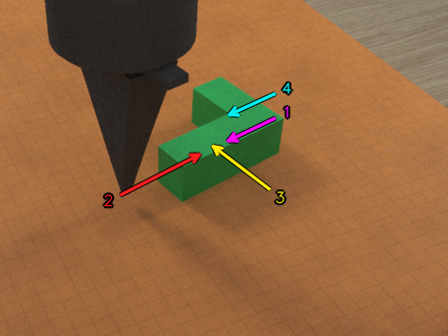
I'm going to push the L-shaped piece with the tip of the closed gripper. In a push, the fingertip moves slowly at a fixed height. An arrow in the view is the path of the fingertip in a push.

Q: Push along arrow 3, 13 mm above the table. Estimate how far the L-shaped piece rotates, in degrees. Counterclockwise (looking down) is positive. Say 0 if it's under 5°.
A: -9
